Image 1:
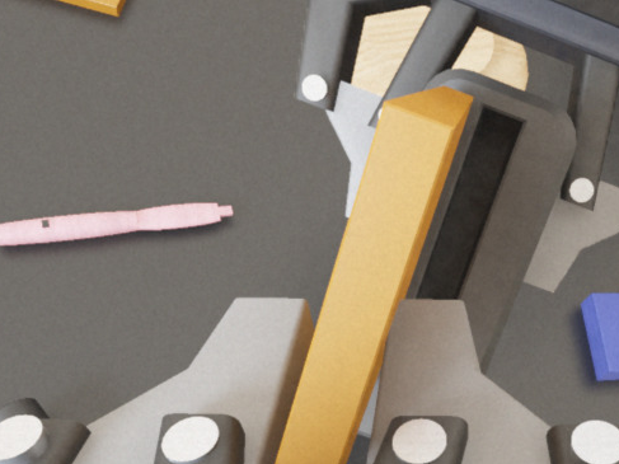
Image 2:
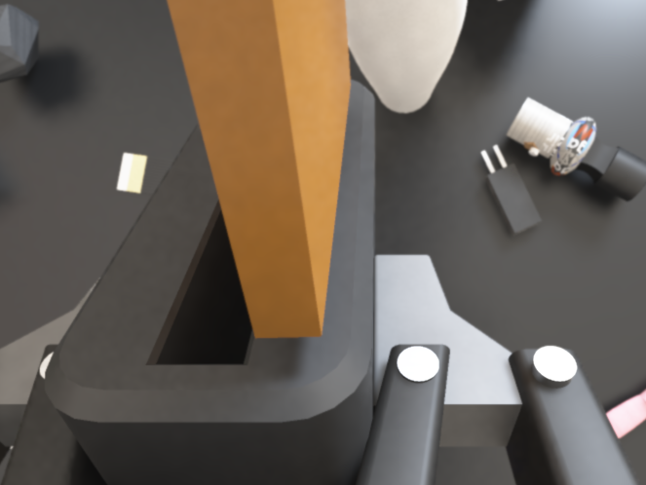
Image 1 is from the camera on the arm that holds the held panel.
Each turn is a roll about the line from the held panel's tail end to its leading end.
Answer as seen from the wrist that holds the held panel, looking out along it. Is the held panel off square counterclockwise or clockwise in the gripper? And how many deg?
19.8 degrees clockwise
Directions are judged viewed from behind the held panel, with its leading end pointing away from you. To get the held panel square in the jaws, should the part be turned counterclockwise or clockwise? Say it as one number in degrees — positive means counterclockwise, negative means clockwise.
+19.8
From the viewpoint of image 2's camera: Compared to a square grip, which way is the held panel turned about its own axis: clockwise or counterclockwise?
Clockwise
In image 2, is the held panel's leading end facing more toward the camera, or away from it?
Away
